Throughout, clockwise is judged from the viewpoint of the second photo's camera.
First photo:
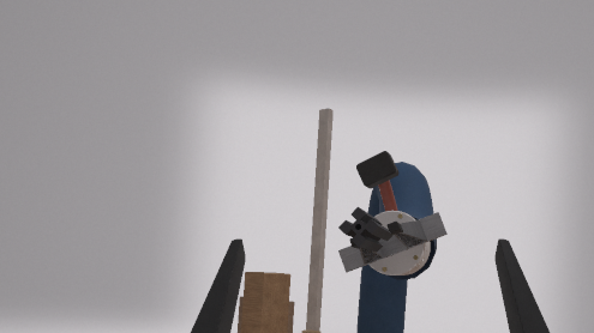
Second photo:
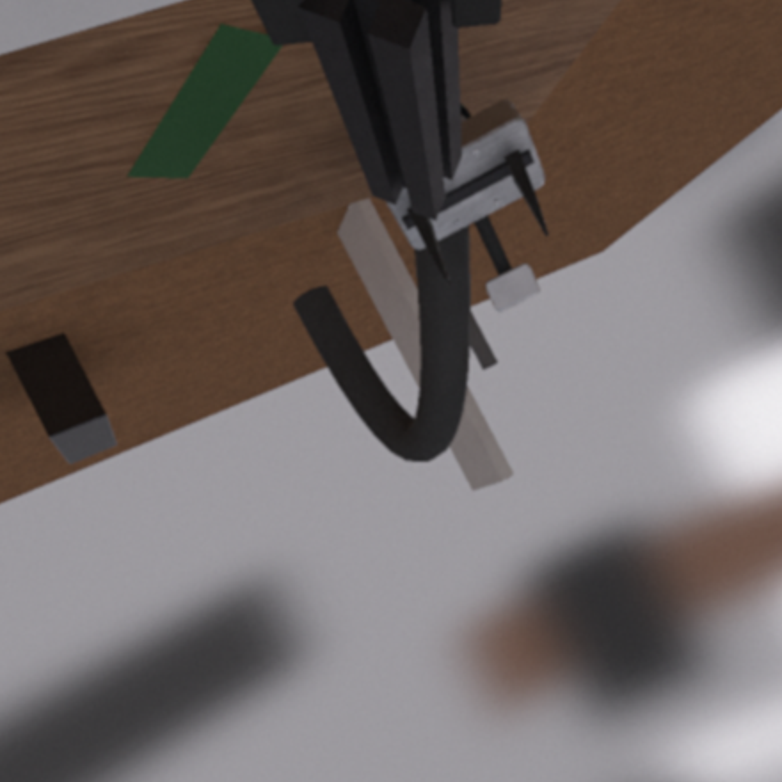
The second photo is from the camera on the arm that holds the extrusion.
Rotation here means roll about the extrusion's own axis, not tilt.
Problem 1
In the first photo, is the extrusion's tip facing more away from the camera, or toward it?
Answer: Toward

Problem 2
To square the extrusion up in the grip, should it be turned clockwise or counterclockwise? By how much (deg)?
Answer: Counterclockwise, 26°
